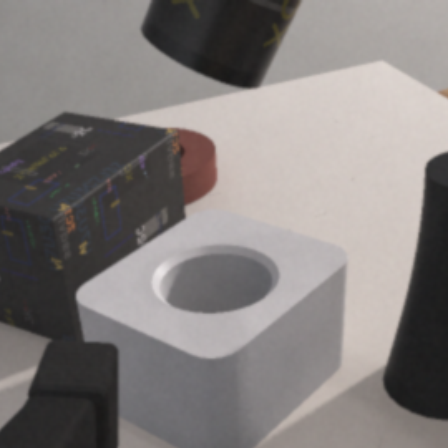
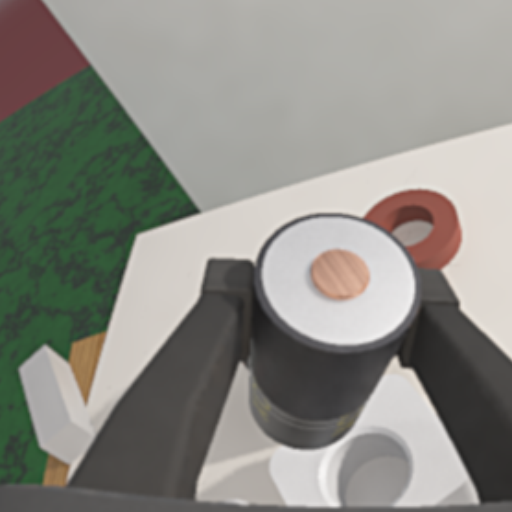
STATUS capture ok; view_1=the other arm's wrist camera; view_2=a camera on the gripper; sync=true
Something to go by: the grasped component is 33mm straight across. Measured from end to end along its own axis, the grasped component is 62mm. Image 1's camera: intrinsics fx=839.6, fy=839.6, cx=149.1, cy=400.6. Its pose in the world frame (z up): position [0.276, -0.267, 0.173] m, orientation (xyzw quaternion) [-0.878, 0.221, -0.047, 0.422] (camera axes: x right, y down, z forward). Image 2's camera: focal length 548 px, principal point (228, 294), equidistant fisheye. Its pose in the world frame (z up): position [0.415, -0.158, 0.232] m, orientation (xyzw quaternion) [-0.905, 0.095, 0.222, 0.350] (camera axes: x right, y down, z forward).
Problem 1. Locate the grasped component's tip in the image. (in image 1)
(201, 57)
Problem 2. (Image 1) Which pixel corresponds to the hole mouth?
(215, 277)
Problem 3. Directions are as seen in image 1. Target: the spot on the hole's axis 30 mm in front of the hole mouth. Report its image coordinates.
(209, 183)
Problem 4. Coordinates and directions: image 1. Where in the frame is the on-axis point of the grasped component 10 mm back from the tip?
(218, 17)
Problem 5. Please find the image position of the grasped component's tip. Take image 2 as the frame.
(305, 396)
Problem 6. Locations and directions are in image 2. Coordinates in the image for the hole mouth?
(365, 470)
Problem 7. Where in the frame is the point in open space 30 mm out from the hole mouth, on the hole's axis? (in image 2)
(341, 441)
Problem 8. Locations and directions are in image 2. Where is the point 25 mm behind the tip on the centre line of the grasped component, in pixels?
(316, 358)
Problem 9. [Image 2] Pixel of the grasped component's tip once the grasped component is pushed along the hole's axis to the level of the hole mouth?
(365, 470)
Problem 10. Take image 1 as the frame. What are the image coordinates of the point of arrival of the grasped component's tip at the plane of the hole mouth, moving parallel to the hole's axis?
(215, 277)
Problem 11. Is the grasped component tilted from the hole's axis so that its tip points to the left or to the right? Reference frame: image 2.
left
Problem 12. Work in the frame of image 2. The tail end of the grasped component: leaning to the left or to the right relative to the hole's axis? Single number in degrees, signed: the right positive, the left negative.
27
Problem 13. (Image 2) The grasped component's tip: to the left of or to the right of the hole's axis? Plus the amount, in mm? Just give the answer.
0.0 mm
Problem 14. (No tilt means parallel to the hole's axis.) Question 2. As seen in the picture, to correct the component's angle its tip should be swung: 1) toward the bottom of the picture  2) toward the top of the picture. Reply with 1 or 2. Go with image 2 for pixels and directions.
1
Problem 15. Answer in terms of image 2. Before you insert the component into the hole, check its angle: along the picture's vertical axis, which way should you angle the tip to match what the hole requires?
Down
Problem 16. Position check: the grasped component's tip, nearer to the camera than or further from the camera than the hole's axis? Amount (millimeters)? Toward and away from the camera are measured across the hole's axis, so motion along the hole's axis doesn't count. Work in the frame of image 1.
0.0 mm
